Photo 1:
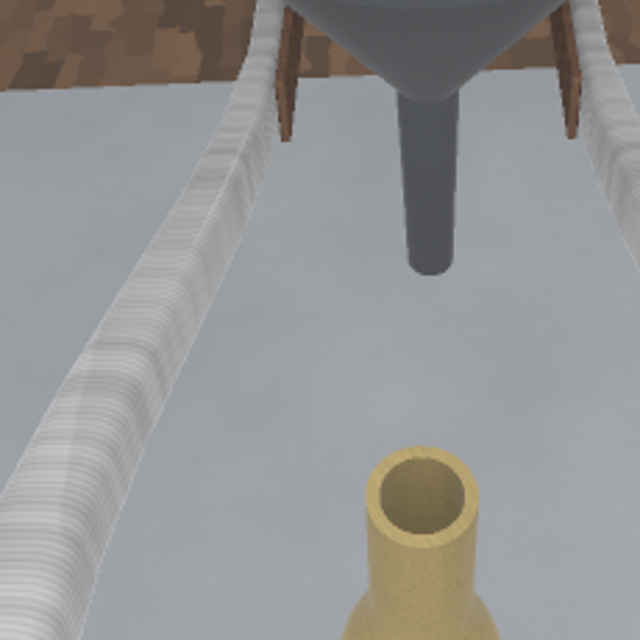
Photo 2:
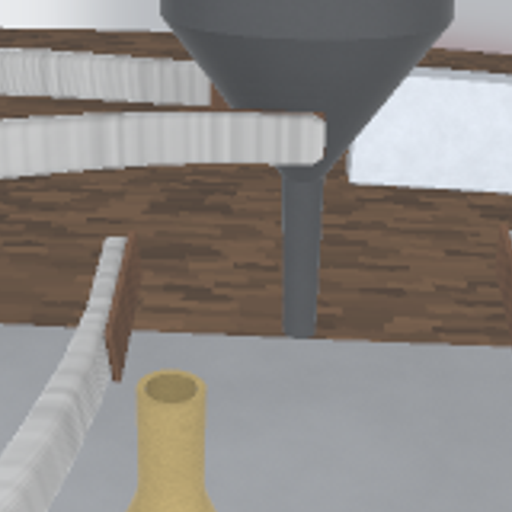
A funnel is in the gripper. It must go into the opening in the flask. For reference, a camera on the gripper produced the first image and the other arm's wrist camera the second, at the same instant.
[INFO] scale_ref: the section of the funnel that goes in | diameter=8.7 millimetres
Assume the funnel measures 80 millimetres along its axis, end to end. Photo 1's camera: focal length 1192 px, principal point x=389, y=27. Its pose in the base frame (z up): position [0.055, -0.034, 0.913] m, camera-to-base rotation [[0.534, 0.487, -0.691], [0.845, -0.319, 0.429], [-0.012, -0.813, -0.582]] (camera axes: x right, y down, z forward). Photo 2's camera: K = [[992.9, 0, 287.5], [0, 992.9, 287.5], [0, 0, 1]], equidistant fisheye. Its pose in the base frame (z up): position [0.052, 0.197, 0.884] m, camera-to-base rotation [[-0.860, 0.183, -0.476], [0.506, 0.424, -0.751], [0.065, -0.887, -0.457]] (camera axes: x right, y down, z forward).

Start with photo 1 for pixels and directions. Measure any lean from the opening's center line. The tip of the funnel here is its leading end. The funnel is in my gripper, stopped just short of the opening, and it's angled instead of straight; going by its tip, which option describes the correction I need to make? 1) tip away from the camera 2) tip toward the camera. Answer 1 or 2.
2

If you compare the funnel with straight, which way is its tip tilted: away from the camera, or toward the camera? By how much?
Away from the camera, 2.9 degrees

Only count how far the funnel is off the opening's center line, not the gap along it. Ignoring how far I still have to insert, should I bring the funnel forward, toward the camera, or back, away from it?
I should bring it forward.

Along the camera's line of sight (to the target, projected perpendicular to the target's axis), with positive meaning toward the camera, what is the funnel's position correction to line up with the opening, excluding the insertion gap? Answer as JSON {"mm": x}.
{"mm": 28.5}
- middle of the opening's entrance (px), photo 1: x=422, y=494
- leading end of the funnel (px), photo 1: x=430, y=258
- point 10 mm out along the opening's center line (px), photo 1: x=422, y=452
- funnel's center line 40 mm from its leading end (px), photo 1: x=427, y=59
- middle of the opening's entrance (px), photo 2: x=171, y=388
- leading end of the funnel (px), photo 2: x=299, y=331
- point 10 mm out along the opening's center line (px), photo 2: x=171, y=351
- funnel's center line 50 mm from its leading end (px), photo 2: x=304, y=110
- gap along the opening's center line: 18.6 mm
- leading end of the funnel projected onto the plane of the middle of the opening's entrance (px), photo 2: x=293, y=402
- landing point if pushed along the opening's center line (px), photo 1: x=429, y=338

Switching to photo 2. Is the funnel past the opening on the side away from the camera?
No
